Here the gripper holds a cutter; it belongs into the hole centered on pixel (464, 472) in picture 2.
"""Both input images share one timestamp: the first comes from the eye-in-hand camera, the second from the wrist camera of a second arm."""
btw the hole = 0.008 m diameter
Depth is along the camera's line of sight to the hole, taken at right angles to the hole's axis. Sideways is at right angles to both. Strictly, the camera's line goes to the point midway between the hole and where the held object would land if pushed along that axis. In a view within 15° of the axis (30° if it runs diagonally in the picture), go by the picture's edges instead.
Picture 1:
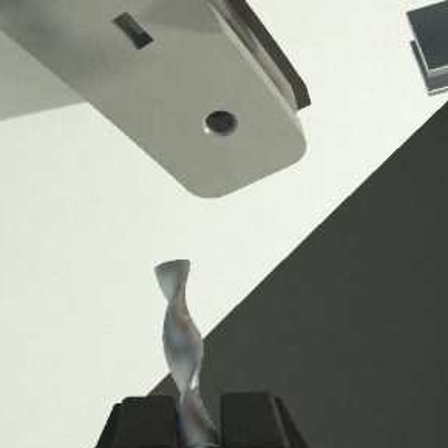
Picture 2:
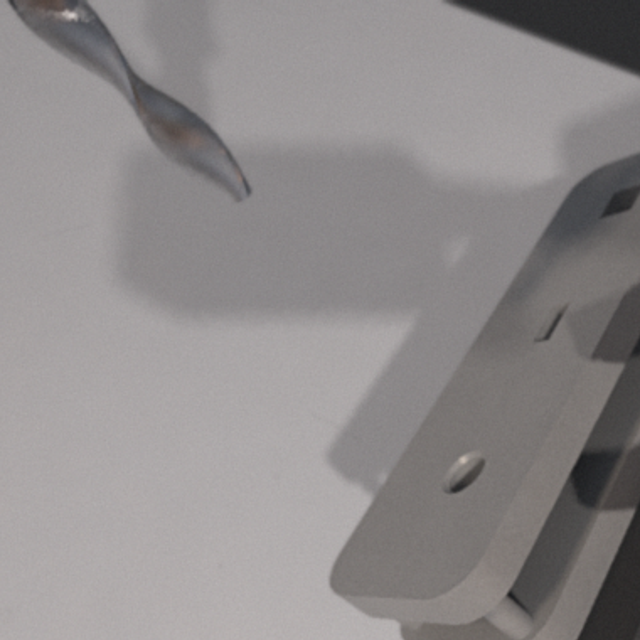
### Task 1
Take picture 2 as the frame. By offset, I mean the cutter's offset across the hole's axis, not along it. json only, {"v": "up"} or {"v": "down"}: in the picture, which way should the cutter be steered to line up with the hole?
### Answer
{"v": "down"}

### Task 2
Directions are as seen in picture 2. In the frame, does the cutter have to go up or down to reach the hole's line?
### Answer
It has to go down in the frame.

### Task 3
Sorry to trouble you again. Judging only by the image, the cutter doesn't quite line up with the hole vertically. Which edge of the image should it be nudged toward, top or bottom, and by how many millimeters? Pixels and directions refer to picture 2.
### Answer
Bottom, 7.2 mm

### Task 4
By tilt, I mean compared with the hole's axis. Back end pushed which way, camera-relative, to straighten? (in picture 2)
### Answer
Away from the camera.

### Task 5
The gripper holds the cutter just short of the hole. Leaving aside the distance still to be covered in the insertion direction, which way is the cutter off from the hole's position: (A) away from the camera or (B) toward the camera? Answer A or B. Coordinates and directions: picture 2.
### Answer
A

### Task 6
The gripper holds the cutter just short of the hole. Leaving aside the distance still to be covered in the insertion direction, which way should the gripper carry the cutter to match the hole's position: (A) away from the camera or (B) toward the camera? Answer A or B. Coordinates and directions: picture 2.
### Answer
B
